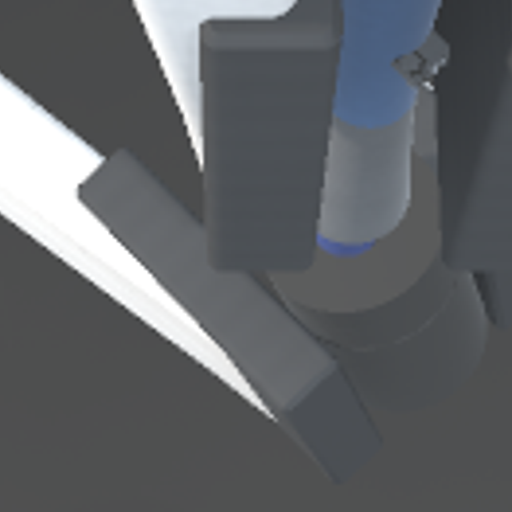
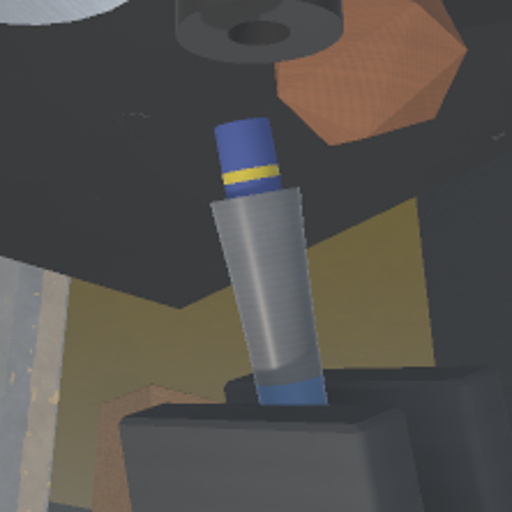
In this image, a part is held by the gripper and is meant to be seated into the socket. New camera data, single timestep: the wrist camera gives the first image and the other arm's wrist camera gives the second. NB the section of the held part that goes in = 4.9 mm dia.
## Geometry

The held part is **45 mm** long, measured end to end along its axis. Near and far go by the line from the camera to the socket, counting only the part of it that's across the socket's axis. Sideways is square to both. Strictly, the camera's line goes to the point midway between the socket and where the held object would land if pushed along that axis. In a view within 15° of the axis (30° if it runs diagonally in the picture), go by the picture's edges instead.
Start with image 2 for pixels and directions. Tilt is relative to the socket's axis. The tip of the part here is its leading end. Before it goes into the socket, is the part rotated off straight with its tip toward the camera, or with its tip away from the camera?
It's rotated with its tip toward the camera.
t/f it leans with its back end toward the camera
false
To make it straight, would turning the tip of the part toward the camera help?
No
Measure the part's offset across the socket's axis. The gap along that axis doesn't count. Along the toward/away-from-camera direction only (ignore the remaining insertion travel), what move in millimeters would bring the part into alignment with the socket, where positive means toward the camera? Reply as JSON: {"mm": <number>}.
{"mm": 3.3}
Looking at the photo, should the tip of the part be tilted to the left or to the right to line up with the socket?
To the right.
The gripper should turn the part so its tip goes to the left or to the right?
So the tip goes to the right.
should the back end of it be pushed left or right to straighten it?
left
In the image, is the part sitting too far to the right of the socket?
No
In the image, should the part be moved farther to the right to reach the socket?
Yes
